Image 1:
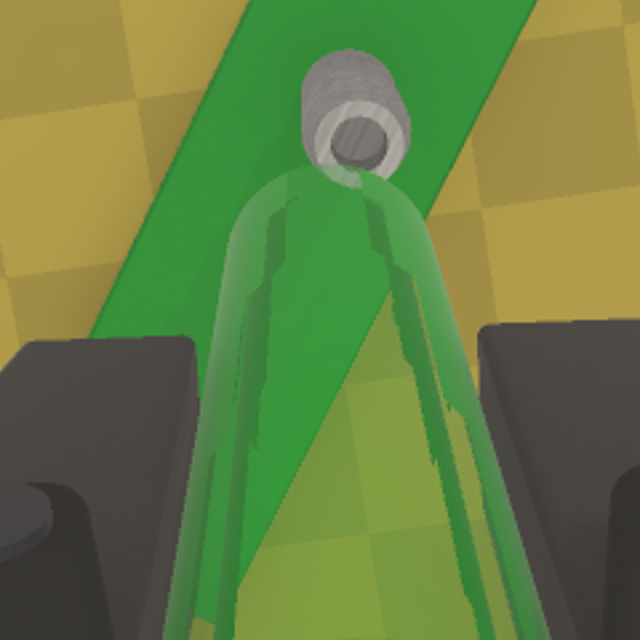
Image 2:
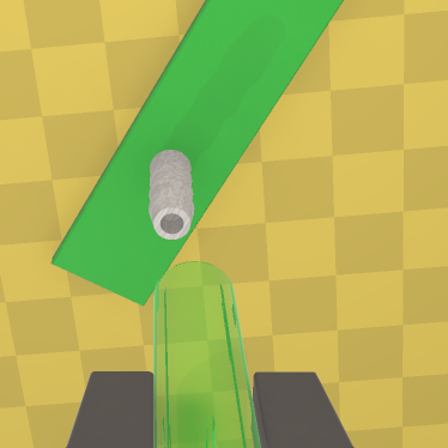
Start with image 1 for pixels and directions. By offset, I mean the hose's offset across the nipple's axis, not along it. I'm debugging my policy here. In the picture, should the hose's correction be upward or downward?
Upward
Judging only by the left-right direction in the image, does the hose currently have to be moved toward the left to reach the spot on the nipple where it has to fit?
No
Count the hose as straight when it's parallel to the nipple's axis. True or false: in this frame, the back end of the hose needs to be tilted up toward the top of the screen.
True
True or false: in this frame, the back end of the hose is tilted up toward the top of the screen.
False
